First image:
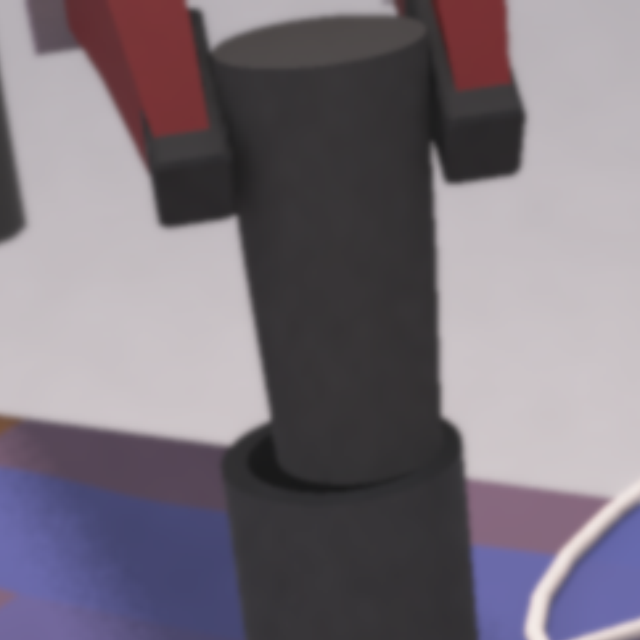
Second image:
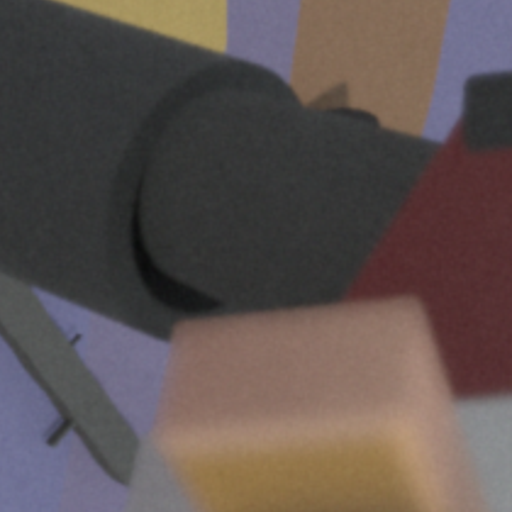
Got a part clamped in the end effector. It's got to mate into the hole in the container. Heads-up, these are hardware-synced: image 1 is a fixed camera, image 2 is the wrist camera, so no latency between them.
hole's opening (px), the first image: [341, 451]
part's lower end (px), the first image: [359, 448]
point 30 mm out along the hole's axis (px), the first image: [313, 192]
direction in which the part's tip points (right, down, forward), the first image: [0.11, 0.87, 0.47]
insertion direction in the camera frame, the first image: [0.12, 0.87, 0.48]
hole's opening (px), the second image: [217, 205]
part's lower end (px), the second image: [216, 186]
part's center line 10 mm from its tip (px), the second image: [298, 216]
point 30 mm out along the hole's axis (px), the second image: [480, 302]
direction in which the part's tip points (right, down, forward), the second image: [-0.85, -0.31, 0.42]
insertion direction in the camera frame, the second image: [-0.85, -0.31, 0.42]
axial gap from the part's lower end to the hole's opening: 0 mm
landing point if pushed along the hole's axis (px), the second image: [214, 186]
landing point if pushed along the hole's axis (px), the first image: [359, 450]

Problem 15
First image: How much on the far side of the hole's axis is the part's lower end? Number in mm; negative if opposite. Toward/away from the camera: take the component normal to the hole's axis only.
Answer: 0

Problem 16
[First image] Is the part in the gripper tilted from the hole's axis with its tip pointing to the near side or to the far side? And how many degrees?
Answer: 0°

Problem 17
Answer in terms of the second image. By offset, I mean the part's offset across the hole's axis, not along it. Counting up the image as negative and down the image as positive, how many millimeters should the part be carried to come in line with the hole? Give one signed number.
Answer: +2 mm
